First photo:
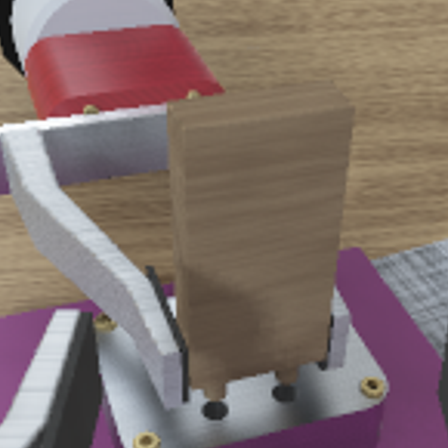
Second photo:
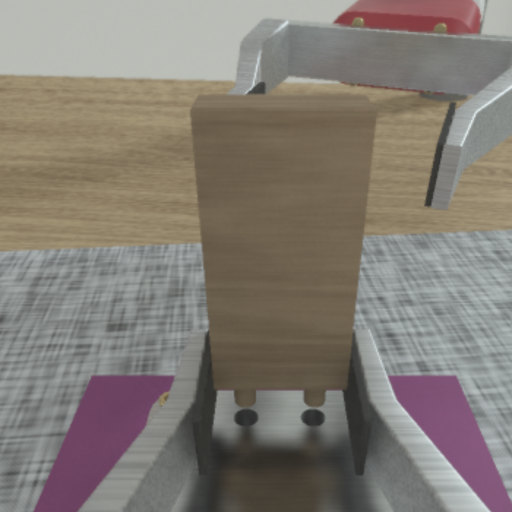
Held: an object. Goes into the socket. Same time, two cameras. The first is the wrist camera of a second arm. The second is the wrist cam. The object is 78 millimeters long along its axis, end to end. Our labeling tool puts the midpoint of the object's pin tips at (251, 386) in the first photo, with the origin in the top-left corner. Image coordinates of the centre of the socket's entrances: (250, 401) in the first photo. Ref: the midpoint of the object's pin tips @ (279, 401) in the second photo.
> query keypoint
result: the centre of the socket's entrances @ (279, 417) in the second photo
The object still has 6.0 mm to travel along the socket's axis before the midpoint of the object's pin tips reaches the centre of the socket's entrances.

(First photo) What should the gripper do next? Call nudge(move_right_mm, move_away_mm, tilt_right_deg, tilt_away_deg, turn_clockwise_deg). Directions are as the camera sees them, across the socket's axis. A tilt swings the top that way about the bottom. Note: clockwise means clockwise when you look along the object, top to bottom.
nudge(0.0, 0.2, 0, 0, 0)
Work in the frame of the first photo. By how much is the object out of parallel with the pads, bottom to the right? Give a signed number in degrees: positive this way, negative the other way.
0
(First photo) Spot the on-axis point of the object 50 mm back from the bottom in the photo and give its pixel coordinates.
(256, 223)
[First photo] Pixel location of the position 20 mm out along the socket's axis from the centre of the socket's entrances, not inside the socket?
(252, 345)
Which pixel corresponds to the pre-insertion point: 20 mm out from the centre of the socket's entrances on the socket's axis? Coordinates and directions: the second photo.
(280, 362)
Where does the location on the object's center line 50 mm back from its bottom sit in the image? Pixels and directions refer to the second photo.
(281, 235)
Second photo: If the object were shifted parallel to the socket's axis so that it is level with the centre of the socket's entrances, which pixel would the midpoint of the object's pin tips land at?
(279, 417)
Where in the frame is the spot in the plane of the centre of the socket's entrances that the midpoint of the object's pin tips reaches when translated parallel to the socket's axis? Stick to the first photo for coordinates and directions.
(250, 402)
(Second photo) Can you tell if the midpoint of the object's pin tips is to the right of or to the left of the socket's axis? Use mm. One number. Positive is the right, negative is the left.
0.0
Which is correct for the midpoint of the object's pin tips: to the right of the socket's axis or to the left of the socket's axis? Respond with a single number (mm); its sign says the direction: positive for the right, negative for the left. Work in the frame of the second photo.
0.0
